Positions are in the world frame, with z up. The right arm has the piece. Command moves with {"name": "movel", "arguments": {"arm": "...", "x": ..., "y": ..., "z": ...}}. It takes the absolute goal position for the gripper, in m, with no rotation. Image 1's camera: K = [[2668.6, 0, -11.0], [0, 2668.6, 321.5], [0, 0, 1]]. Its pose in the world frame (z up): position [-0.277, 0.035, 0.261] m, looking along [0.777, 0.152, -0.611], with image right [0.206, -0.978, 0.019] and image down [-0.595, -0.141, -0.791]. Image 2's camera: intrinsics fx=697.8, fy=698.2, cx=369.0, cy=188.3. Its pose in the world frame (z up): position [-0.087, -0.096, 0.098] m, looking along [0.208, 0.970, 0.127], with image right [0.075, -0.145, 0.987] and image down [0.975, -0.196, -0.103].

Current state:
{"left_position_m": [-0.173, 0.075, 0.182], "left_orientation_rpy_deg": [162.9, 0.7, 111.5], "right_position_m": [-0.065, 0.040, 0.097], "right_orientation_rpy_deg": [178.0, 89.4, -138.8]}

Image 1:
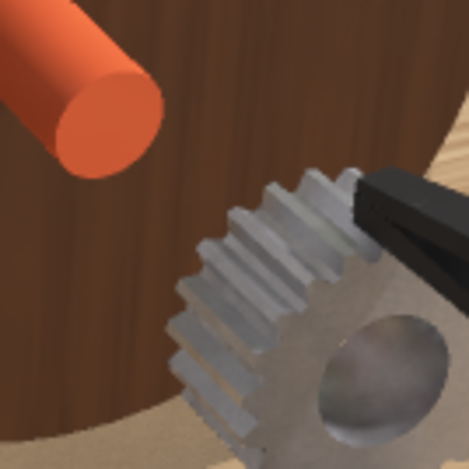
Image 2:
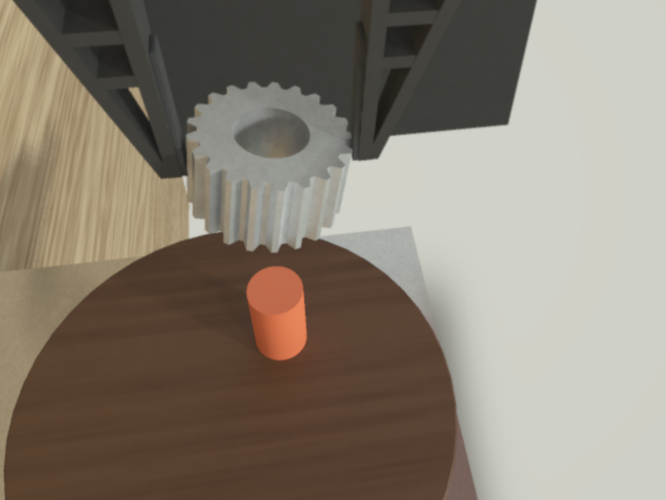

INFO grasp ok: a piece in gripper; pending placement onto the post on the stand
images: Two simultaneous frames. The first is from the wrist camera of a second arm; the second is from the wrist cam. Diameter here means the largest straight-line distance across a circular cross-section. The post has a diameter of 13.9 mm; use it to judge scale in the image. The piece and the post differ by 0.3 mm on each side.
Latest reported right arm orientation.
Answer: [178.0, 89.4, -138.8]

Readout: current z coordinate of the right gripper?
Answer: 0.097

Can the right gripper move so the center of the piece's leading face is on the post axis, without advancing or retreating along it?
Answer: {"name": "movel", "arguments": {"arm": "right", "x": -0.065, "y": 0.041, "z": 0.096}}

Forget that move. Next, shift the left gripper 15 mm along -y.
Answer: {"name": "movel", "arguments": {"arm": "left", "x": -0.173, "y": 0.060, "z": 0.182}}
